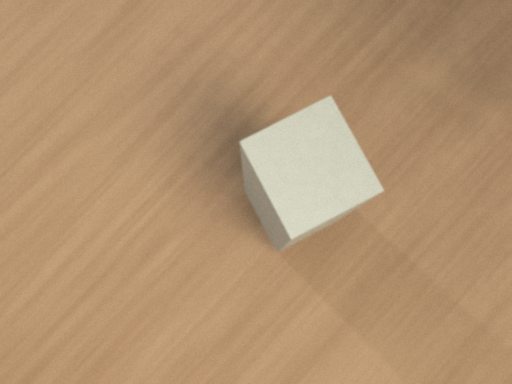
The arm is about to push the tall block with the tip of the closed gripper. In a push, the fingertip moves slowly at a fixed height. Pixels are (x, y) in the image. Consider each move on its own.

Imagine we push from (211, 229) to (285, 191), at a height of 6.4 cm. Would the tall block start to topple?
Yes.

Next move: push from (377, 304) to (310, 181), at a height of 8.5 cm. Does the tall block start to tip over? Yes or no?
Yes
